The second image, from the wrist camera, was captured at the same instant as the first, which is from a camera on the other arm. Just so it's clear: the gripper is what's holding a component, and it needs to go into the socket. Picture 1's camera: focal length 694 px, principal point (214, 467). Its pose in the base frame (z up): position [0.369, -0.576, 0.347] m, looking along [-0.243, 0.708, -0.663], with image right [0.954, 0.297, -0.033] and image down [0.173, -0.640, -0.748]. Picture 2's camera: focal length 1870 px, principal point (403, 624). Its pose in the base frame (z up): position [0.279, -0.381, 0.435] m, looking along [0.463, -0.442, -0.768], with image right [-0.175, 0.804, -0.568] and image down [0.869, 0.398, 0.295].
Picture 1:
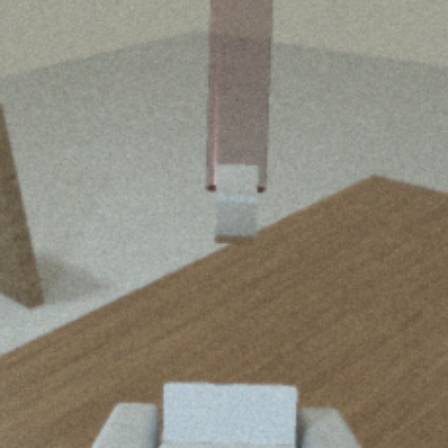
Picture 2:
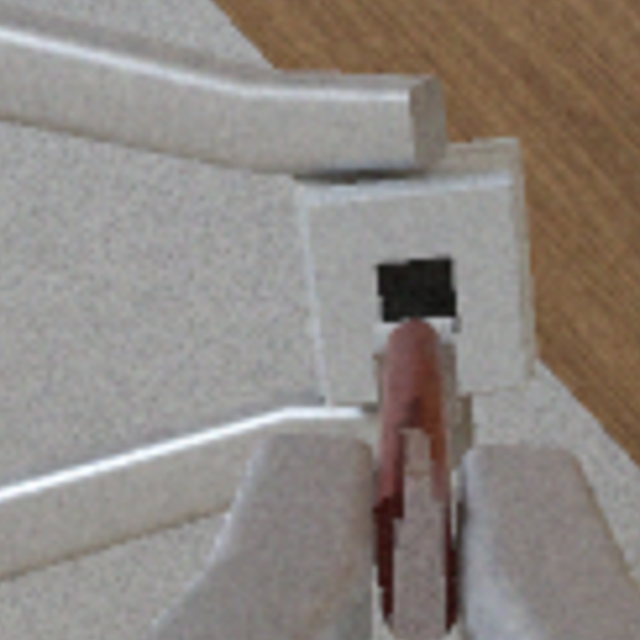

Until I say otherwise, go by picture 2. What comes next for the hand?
It's lined up and straight, so slide it straight in.

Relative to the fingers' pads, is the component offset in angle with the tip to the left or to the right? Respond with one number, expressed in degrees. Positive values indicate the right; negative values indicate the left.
+1

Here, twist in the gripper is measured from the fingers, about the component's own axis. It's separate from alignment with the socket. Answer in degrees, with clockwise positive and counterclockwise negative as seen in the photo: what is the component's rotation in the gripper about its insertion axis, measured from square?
-9°

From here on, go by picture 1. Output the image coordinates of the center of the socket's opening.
(228, 384)

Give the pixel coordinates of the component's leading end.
(234, 240)

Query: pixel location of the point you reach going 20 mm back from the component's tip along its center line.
(237, 117)

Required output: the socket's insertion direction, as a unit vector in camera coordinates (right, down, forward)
[-0.03, 0.99, 0.13]

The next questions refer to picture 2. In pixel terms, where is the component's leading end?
(418, 356)

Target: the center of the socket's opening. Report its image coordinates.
(417, 298)

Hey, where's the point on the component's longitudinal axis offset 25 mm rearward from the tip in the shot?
(417, 431)

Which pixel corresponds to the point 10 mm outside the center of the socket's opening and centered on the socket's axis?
(417, 318)

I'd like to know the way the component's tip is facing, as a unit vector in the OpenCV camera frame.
[0.01, -0.36, 0.93]

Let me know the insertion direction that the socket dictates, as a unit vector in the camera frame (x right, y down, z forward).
[0.01, -0.36, 0.93]

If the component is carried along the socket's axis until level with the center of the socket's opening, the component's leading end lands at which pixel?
(418, 301)

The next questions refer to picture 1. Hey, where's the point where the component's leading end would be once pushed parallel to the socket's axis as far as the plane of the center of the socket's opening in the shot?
(230, 384)

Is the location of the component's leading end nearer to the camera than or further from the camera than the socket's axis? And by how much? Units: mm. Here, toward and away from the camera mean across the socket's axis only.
0.0 mm
